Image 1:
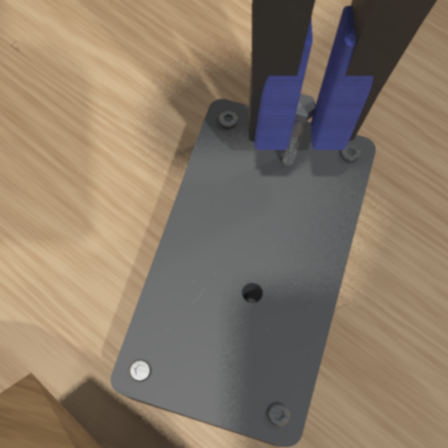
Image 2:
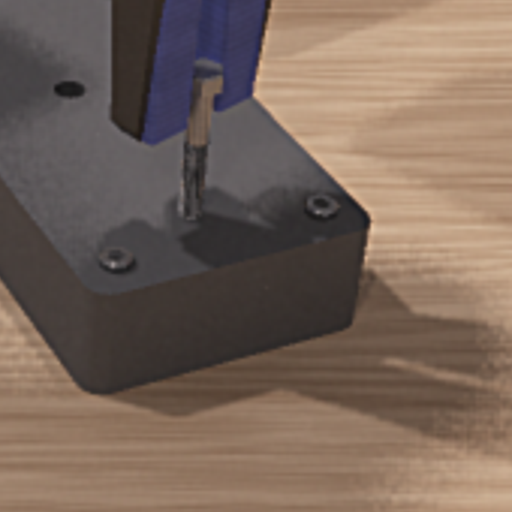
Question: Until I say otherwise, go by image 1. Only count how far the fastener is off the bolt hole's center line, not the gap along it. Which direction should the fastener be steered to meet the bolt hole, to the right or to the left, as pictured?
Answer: It should be steered to the left.
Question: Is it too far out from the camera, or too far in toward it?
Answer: Too far out from the camera, 32.4 mm.
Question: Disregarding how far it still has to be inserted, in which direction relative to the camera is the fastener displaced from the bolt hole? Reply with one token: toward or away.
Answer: away
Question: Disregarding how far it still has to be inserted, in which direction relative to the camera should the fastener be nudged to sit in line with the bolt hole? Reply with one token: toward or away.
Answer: toward
